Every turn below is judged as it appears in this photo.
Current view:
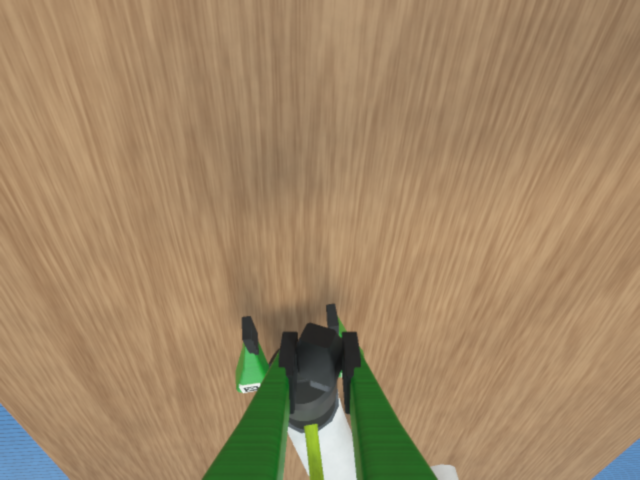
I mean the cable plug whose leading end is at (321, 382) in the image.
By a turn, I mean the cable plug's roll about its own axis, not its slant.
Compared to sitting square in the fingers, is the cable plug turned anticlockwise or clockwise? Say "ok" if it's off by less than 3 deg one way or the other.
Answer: clockwise
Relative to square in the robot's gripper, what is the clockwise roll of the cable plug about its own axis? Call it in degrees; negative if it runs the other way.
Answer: +21
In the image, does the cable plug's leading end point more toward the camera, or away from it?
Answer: away
